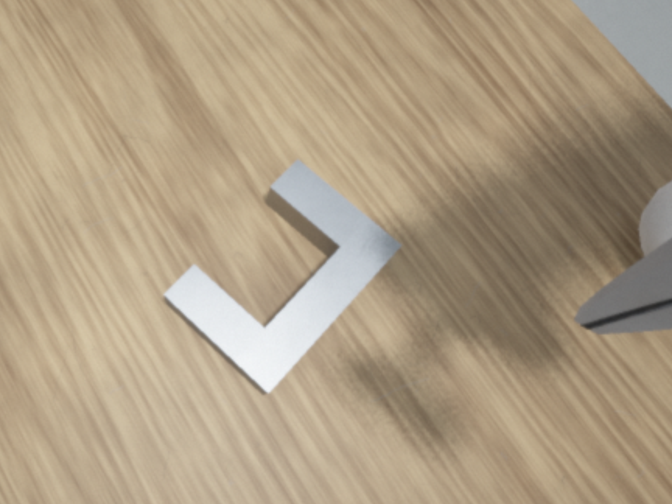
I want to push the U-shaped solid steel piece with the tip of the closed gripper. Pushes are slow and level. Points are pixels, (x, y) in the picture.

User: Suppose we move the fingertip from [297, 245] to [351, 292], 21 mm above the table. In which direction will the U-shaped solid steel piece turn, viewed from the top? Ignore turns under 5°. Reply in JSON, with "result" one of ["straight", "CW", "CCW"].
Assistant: {"result": "CW"}
